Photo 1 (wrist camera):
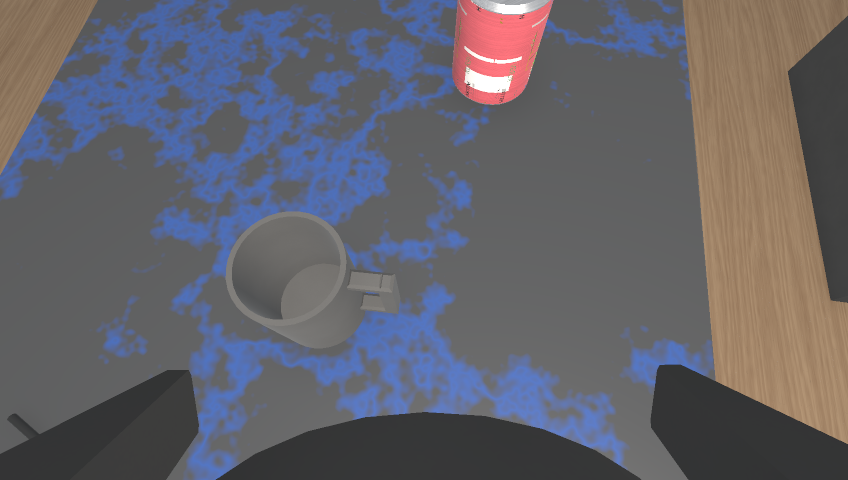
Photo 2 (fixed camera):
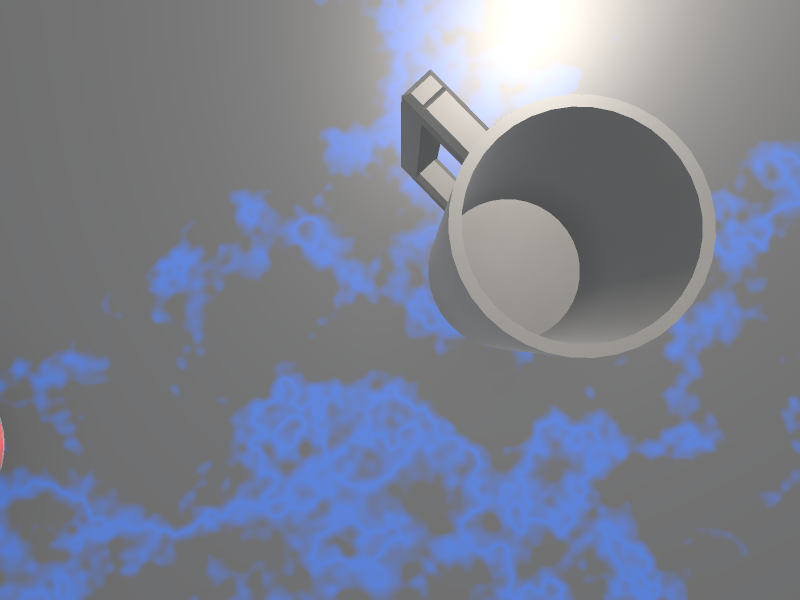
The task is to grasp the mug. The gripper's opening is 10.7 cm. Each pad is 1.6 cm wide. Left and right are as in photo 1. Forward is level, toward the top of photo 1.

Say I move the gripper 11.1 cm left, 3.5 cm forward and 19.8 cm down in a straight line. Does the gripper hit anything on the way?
No.
